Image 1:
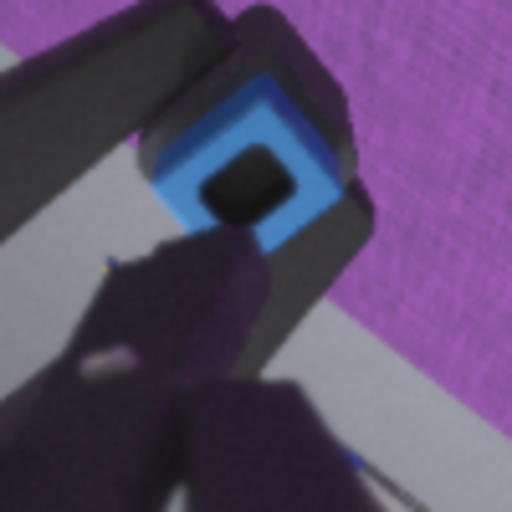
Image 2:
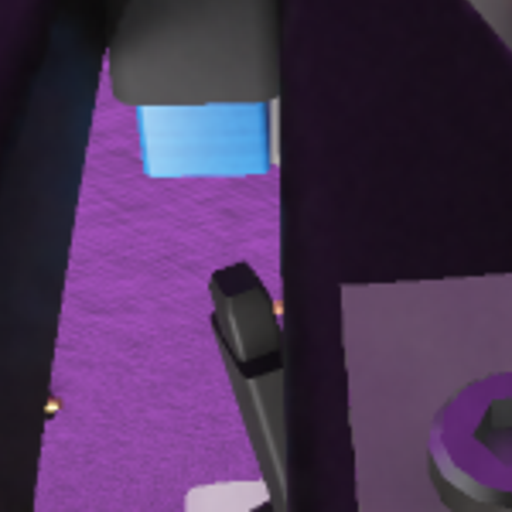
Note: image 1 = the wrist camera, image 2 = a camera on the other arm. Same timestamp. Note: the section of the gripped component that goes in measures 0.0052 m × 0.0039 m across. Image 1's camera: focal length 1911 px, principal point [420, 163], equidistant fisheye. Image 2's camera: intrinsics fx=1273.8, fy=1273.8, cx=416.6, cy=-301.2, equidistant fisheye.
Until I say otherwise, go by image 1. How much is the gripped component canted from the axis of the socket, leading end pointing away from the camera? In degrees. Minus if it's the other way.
+4.6
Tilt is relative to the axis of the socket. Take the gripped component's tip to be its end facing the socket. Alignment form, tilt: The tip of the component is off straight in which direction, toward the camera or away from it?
The tip is off straight by 4.6° away from the camera.
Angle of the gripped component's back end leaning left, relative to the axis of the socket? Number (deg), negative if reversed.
+6.6
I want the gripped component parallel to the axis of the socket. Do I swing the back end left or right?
right
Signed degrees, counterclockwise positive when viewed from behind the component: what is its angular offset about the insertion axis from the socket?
-19.9
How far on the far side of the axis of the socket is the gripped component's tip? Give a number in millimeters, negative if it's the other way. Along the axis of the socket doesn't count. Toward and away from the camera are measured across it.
+1.1
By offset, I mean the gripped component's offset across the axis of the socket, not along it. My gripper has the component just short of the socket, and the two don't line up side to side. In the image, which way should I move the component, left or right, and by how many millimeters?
Right, 2.9 mm
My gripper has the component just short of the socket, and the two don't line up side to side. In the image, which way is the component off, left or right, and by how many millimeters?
Left, 2.9 mm
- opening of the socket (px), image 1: [247, 189]
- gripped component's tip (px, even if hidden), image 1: [201, 256]
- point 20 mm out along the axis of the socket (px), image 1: [248, 292]
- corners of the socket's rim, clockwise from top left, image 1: [192, 191], [260, 138], [302, 188], [234, 240]
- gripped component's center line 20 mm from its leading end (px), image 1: [152, 351]
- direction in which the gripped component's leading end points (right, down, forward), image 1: [0.02, -0.21, 0.98]
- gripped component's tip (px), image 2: [235, 279]
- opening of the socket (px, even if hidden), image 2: [210, 140]
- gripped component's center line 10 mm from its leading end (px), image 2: [263, 376]
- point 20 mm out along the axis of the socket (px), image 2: [232, 344]
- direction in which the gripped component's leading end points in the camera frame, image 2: [-0.15, -0.97, -0.19]
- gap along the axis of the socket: 10.9 mm
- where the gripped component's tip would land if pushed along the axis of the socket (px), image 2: [224, 161]
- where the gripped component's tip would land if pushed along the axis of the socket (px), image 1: [205, 203]
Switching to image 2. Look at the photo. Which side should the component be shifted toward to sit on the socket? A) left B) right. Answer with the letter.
A
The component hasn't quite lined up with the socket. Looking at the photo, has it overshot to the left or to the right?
It has overshot to the right.
